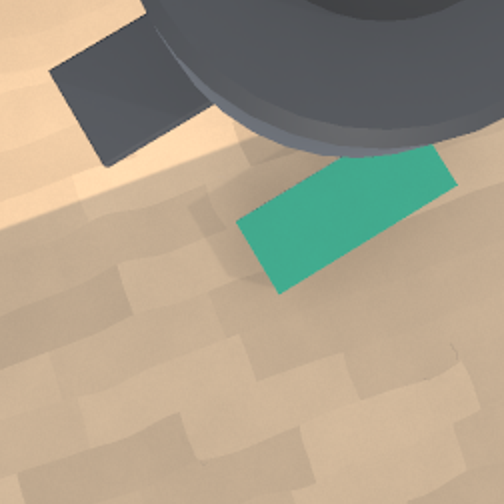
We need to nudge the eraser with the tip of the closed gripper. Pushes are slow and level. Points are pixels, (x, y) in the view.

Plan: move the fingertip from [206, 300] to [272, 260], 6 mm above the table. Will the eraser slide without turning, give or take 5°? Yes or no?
Yes
